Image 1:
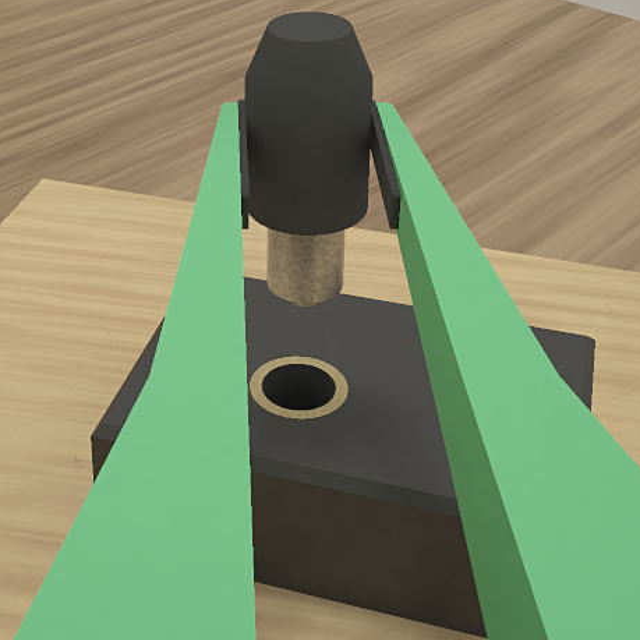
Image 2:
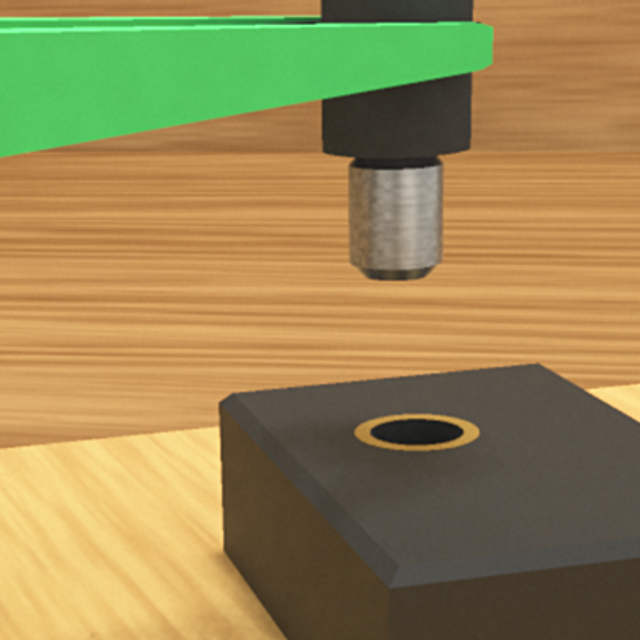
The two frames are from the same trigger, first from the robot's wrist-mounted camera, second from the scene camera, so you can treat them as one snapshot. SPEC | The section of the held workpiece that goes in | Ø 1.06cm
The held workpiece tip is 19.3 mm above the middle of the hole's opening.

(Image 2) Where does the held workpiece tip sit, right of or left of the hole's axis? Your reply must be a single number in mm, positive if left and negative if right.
3
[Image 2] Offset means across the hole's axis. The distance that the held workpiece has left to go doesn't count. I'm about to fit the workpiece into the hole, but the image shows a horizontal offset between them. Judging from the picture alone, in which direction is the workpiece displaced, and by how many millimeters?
Left, 3 mm.
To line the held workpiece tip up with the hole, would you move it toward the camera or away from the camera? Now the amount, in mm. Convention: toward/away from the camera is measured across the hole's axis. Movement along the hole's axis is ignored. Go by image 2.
away, 2 mm
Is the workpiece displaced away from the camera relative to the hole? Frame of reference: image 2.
No
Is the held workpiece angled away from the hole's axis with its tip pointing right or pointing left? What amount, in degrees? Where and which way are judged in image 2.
0 degrees
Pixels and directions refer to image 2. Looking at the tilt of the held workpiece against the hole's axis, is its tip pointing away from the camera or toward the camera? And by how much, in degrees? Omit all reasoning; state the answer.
toward, 1 degree
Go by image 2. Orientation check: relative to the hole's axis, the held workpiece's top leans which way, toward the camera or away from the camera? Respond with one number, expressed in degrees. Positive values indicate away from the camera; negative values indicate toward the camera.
1
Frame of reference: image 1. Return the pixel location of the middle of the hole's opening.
x=298, y=386
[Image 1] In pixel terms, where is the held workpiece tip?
x=305, y=291
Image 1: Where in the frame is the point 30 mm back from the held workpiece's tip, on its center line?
x=308, y=96
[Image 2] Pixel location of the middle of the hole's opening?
x=416, y=432
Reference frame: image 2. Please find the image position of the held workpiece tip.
x=395, y=274
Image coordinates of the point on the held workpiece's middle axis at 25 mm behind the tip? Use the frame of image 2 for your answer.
x=396, y=45
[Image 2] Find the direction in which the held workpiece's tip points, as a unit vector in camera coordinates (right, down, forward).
[0.04, 0.94, 0.34]
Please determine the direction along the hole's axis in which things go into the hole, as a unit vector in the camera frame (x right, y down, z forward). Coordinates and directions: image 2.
[0.04, 0.93, 0.36]
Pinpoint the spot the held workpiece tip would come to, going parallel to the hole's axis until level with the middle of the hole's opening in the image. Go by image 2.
x=394, y=437
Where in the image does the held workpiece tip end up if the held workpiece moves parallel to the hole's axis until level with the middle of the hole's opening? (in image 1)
x=301, y=401
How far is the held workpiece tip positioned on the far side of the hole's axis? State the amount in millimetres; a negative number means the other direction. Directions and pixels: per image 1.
-3
